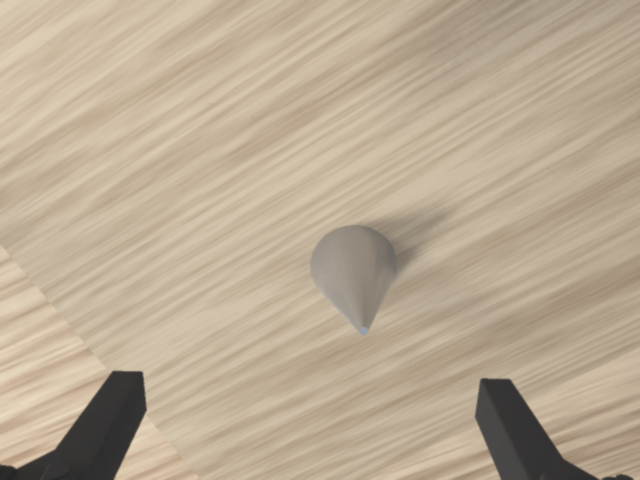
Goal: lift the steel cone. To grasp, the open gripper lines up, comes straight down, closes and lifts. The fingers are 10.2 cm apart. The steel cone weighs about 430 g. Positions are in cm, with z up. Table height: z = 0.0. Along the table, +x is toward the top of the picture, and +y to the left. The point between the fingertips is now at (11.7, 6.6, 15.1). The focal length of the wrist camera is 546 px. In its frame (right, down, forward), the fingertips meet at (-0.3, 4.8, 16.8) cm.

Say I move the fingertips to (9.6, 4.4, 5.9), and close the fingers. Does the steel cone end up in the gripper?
Yes
